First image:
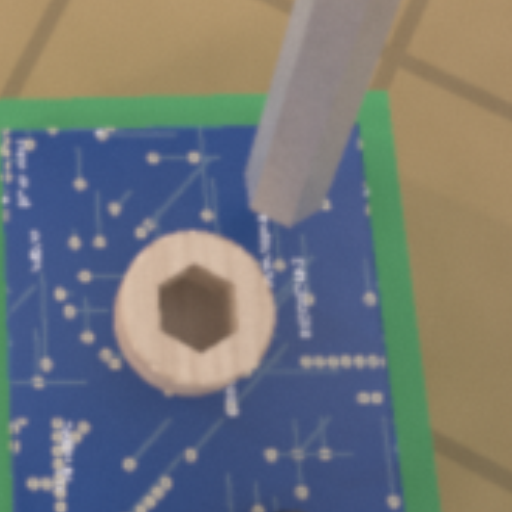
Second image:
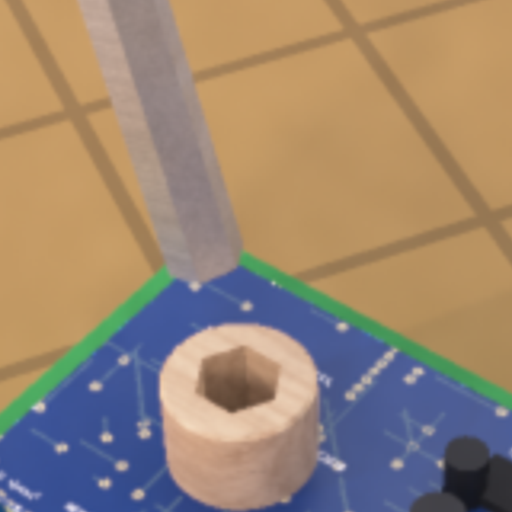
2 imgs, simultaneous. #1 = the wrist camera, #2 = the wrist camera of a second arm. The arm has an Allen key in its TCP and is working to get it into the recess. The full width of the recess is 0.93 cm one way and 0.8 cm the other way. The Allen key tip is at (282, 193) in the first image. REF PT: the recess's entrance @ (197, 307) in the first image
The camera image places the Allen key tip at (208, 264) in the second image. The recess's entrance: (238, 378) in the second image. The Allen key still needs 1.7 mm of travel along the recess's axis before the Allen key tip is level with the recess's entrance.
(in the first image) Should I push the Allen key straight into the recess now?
No. Swing the Allen key's rear end 17 degrees down in the image, pivoting on its bottom. Shift the Allen key 9 mm left and 11 mm down in the image. Then push it straight in.
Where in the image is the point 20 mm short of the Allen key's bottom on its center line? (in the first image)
(316, 91)
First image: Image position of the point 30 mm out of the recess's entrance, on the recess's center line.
(239, 263)
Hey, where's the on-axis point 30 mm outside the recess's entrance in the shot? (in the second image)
(224, 153)
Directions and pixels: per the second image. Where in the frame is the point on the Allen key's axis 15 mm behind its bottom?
(168, 141)
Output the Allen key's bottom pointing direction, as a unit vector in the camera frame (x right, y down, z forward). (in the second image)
[0.23, 0.78, 0.58]
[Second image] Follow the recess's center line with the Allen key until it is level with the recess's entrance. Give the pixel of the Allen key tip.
(209, 276)
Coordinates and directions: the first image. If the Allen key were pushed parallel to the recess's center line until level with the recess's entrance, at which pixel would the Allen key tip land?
(279, 196)
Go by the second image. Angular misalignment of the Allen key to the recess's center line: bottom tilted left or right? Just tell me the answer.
right
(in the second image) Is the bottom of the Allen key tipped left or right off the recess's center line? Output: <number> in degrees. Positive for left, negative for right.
-12
